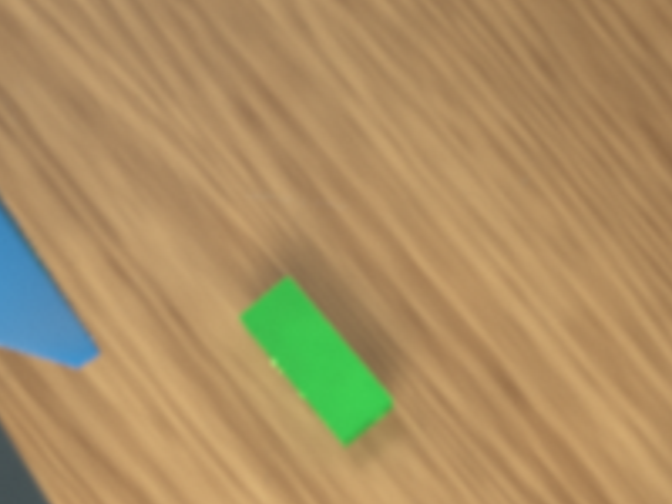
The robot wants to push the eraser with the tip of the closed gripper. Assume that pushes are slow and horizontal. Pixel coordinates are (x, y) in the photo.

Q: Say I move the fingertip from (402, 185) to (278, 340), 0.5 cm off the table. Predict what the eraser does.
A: It slides, and turns counterclockwise by about 35° (seen from above).
